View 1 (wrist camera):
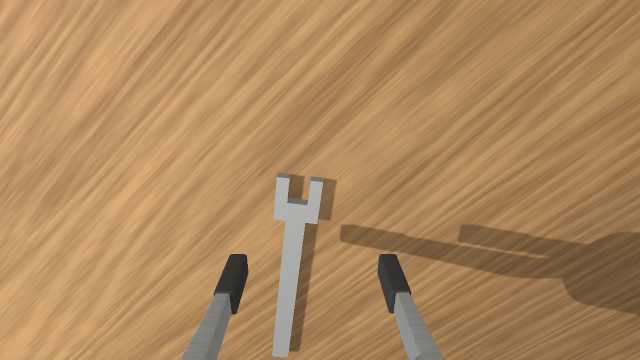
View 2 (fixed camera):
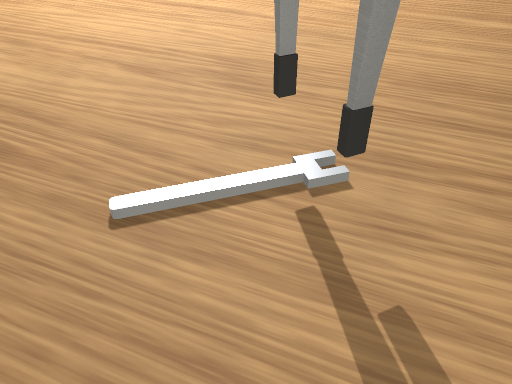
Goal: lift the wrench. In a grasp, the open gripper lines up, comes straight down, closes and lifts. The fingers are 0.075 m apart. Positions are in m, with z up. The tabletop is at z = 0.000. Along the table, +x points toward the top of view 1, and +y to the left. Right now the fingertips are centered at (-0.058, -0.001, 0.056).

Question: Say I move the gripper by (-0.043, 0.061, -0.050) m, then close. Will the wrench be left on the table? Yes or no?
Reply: Yes

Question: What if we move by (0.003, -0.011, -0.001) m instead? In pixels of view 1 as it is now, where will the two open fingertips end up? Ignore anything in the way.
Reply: (267, 257) and (397, 257)

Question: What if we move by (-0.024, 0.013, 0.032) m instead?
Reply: (213, 343) and (360, 341)

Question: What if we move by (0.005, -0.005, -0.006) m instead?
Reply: (258, 250) and (385, 250)

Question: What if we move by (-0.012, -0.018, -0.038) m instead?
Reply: (285, 243) and (391, 243)

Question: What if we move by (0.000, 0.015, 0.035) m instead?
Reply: (201, 312) and (360, 311)

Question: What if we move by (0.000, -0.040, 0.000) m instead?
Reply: (318, 263) and (447, 263)
